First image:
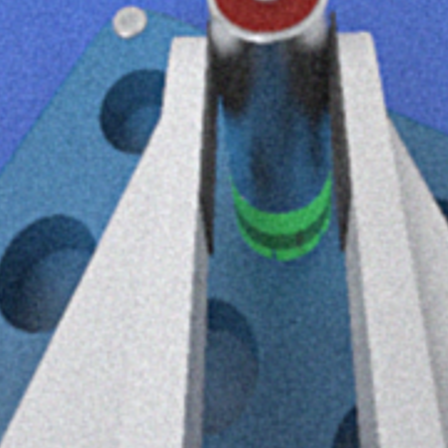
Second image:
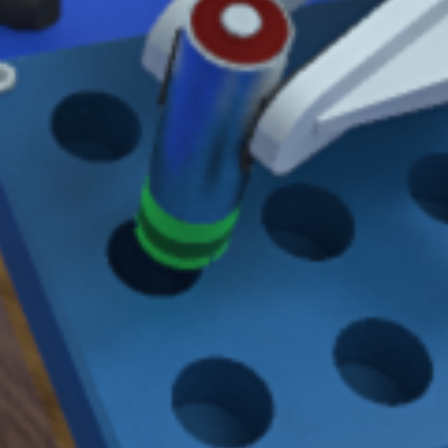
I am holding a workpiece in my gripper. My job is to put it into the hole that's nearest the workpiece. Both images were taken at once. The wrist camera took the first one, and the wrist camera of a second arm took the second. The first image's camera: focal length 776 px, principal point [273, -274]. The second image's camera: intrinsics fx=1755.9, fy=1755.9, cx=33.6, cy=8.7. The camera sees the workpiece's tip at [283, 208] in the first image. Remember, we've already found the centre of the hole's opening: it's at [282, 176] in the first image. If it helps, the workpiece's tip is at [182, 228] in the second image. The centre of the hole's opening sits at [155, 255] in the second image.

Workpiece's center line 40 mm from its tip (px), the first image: [271, 39]
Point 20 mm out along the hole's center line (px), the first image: [282, 111]
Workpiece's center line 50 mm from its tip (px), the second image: [240, 24]
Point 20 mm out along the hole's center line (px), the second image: [178, 174]
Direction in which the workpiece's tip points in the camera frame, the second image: [-0.08, 0.63, 0.78]
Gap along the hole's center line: 0.002 m
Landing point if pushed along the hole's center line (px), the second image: [179, 237]
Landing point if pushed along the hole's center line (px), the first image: [283, 214]

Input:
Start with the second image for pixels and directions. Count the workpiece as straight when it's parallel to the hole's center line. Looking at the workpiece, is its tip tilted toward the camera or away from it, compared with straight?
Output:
away

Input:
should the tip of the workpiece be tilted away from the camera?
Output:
no

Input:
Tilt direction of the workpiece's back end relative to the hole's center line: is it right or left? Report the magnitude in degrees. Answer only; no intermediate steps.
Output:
Left, 0.6°

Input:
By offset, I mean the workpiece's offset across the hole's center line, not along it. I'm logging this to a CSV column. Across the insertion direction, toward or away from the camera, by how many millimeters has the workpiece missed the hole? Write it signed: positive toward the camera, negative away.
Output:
-5

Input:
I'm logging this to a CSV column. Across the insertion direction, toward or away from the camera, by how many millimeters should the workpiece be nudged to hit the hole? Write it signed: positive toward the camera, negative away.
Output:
5

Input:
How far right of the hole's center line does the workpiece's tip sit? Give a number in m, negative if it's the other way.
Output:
0.003

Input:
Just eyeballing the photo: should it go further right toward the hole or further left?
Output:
It should go further left.

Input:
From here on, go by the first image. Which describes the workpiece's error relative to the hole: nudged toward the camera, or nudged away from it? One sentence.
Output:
It's nudged toward the camera.

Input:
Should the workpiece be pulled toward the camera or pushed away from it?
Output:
pushed
